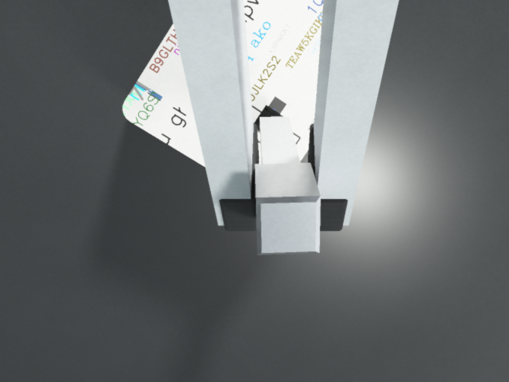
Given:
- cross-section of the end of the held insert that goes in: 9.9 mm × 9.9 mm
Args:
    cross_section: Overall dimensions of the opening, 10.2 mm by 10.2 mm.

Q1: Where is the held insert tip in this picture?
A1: (274, 130)
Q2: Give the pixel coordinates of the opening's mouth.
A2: (269, 124)
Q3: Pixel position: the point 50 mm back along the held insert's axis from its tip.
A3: (282, 185)
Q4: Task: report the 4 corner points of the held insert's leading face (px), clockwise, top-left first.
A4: (259, 117), (288, 116), (288, 144), (260, 144)
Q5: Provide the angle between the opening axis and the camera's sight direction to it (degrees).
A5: 13°
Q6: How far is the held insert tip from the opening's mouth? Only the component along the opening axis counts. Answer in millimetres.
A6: Can't tell exactly from nearly end-on: roughly 0 to 15 mm. A side view would settle it.
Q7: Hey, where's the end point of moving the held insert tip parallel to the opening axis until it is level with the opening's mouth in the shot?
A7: (269, 124)
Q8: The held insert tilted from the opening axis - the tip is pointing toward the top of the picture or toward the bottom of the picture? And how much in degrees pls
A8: Up, 5°
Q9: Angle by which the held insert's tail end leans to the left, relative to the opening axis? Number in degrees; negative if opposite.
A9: 6
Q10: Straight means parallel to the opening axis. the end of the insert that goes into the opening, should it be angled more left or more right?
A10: left
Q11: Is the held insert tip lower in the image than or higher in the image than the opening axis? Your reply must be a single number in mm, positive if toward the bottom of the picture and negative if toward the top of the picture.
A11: 0.1
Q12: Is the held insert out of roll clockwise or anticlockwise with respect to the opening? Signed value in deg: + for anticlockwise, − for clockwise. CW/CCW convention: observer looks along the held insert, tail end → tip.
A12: 36
